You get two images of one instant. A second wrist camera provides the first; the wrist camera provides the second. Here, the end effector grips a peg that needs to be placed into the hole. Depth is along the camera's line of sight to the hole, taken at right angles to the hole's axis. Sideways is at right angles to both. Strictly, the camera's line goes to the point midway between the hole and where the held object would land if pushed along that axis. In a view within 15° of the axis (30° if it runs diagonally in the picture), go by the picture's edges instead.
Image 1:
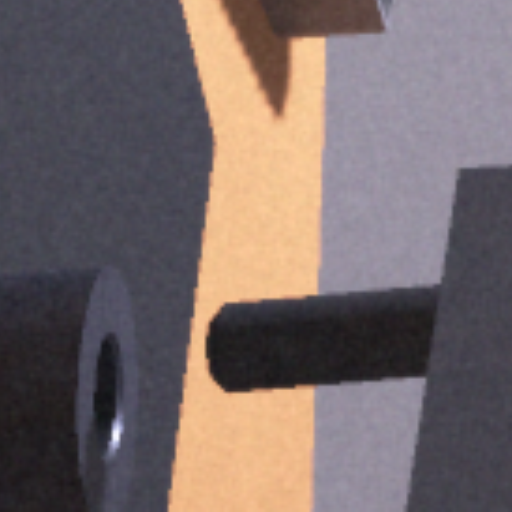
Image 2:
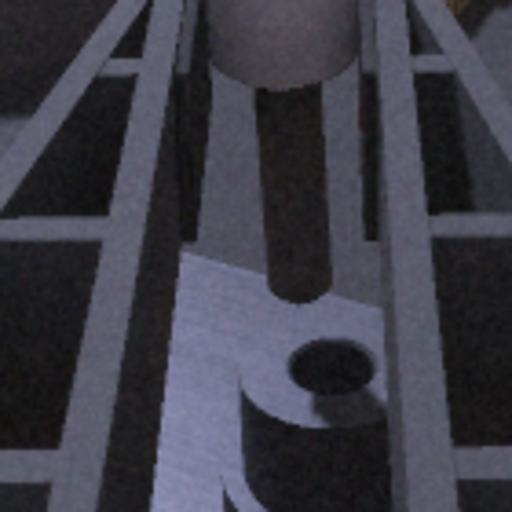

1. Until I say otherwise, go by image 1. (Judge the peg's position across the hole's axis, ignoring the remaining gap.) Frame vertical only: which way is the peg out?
Toward the top
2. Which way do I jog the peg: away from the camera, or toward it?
away
